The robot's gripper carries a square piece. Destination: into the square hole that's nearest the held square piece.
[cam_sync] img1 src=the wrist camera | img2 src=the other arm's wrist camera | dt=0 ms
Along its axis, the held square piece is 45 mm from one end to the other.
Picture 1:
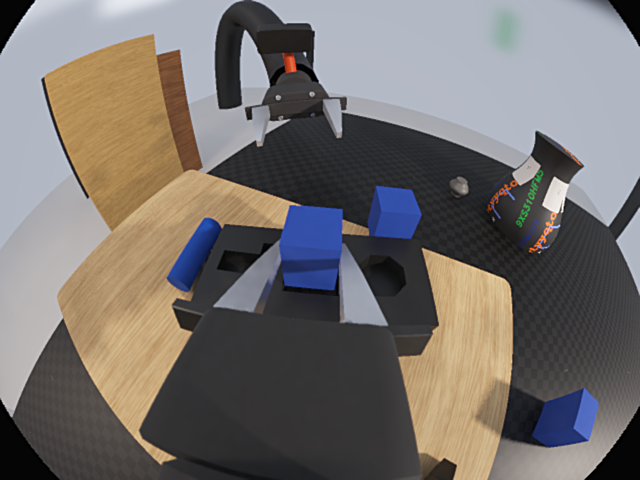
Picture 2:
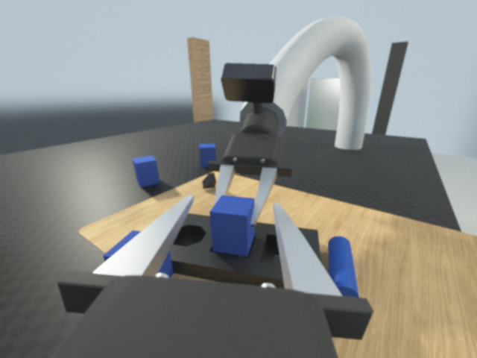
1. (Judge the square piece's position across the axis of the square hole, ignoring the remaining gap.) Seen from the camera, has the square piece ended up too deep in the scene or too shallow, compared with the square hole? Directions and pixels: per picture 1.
Too deep
